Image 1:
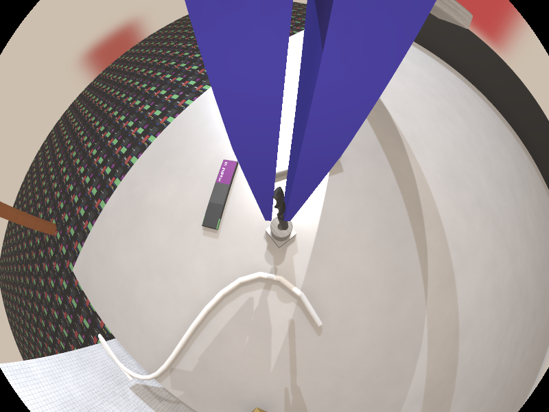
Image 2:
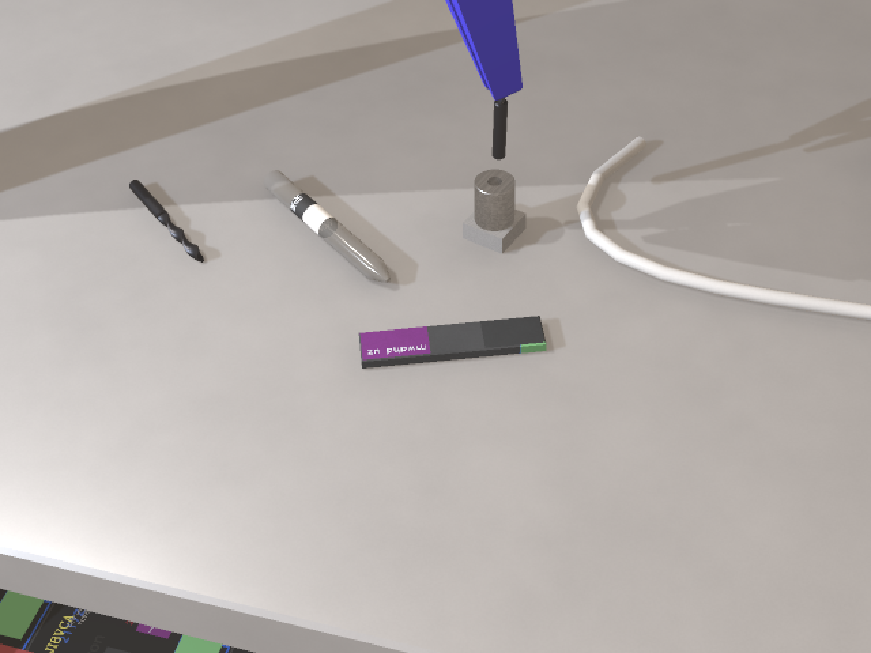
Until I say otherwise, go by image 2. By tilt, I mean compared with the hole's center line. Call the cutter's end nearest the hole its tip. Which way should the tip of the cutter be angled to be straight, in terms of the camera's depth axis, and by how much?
Toward the camera, 4.7°
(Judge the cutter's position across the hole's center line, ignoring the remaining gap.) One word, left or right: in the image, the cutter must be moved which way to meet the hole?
left
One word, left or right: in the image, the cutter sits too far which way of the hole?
right
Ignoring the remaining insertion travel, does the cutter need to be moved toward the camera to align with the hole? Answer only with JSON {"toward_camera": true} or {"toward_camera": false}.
{"toward_camera": true}
